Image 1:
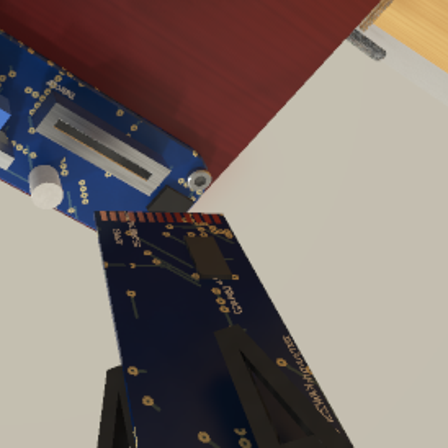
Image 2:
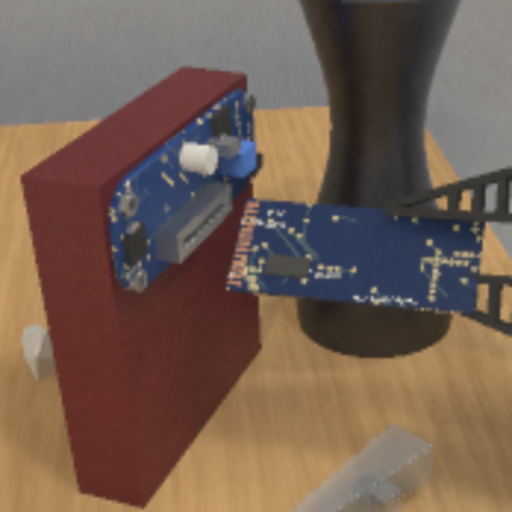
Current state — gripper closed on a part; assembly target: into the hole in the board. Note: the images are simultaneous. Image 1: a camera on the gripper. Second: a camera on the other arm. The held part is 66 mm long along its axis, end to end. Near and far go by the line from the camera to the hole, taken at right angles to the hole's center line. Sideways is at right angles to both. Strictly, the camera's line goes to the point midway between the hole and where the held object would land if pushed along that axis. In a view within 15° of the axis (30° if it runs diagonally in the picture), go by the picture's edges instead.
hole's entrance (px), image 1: (104, 151)
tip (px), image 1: (157, 214)
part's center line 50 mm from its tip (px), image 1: (235, 425)
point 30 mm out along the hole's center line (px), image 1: (140, 233)
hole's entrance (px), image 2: (206, 222)
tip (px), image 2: (236, 243)
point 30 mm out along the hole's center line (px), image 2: (303, 237)
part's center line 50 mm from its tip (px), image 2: (418, 260)
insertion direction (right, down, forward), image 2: [-0.95, -0.17, 0.27]
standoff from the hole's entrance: 15 mm
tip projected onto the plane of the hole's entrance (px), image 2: (187, 235)
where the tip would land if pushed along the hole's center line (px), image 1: (138, 176)

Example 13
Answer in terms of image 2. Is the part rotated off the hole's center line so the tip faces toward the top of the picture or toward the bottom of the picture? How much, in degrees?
down, 4°

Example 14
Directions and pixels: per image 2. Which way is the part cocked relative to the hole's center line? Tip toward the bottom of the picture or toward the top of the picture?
down

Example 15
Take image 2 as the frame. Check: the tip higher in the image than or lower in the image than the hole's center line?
lower

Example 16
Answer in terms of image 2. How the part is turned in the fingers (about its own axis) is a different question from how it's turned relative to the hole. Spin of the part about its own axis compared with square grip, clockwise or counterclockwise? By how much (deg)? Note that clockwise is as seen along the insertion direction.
clockwise, 28°

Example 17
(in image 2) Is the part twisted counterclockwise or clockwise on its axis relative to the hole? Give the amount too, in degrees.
counterclockwise, 34°

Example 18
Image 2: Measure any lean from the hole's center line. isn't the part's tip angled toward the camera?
yes

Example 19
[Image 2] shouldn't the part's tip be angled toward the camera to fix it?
no

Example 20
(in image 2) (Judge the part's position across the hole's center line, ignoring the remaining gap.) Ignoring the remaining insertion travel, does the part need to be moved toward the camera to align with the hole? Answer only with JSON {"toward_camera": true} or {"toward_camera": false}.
{"toward_camera": false}

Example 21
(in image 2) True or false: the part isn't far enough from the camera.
True

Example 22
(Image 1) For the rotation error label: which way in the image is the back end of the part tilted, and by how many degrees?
Left, 4°
